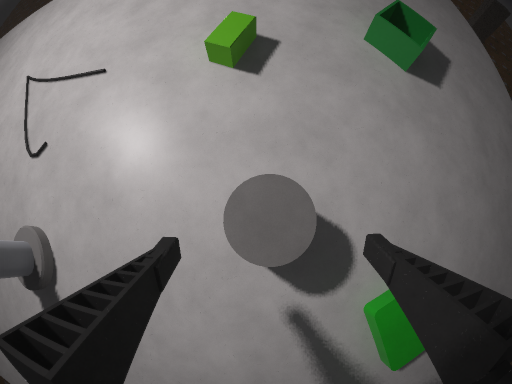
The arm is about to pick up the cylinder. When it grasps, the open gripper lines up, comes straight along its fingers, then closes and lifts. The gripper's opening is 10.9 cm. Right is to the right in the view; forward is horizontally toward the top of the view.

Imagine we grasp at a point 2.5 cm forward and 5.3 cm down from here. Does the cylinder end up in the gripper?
Yes.
